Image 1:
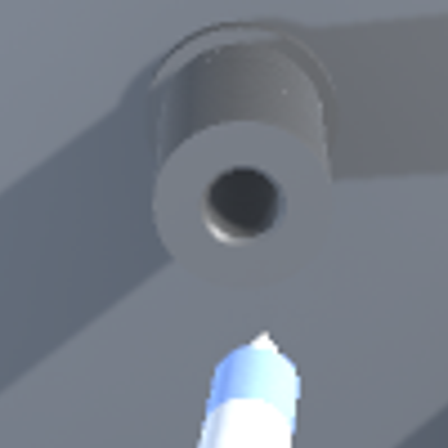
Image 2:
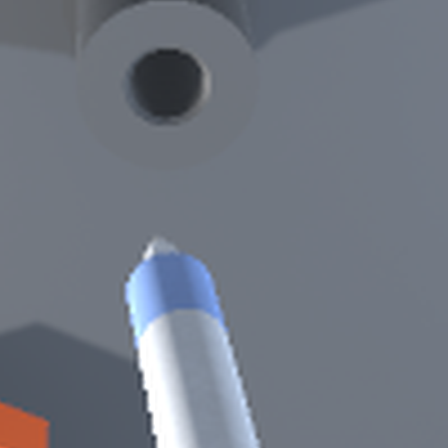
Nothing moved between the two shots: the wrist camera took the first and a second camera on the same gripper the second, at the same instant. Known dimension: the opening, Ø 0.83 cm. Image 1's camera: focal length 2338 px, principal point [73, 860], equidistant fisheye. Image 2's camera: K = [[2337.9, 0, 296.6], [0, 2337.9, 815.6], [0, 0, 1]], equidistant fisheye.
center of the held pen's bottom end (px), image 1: [264, 338]
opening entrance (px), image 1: [243, 206]
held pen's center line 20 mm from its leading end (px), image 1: [249, 423]
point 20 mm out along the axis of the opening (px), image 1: [244, 268]
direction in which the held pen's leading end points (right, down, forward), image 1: [0.14, -0.57, 0.81]
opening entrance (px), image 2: [167, 85]
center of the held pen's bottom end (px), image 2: [157, 239]
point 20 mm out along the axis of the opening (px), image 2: [172, 147]
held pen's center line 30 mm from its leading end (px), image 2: [192, 385]
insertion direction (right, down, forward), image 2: [-0.08, -0.60, 0.80]
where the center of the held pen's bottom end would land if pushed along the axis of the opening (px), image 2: [148, 93]
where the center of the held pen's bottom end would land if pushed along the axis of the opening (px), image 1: [258, 194]
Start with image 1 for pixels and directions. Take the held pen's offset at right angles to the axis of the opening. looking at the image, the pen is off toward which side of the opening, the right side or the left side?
the right side
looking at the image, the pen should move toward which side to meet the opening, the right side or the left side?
the left side
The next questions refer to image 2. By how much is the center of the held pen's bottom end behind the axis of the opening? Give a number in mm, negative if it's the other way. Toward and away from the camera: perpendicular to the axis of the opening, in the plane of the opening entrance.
+0.7
